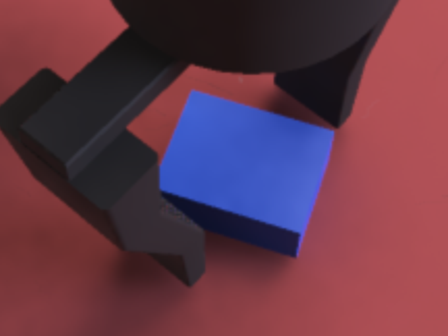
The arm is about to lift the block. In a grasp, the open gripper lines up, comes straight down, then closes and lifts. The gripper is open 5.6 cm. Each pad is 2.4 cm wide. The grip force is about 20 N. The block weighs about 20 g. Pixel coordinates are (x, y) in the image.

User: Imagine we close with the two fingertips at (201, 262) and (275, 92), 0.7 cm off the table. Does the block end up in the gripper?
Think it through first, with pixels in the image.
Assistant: Way in: clear.
The fingers overlap it by 1.1 cm from their tips.
Width at the pads: 3.1 cm
Once gripped, the pads press on it head-on.
Weight: about 20 g
Center of mass: (243, 173), 0.1 cm horizontally from the middle of where it's gripped
The pads can hold that.
Answer: Yes
